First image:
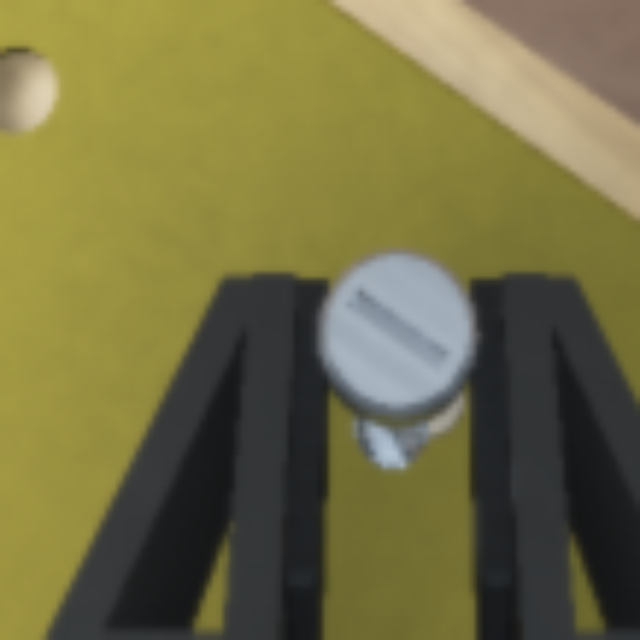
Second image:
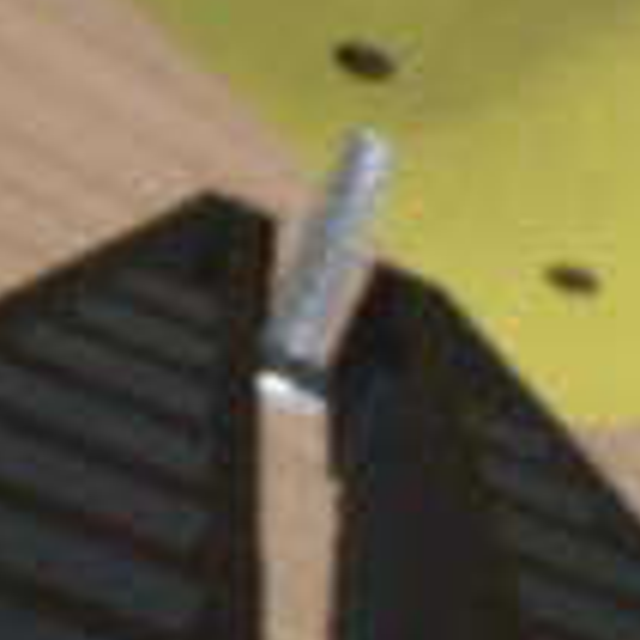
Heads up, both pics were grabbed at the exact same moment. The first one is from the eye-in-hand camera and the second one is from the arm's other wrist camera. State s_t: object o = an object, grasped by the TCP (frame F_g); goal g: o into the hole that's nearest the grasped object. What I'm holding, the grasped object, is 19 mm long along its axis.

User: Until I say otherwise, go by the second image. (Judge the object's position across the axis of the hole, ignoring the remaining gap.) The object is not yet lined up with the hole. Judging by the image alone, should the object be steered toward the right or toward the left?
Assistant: Toward the left
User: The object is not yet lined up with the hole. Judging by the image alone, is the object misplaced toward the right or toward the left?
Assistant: Toward the right
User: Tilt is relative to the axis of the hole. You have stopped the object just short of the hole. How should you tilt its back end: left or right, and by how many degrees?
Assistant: Right, 2°
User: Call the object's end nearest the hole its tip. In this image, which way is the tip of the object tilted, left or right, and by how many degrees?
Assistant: Right, 2 degrees
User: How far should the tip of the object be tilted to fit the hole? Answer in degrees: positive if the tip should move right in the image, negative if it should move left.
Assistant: -2°
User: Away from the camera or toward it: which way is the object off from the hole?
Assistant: toward
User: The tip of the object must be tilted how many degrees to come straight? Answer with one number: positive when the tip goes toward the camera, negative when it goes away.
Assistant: -15°
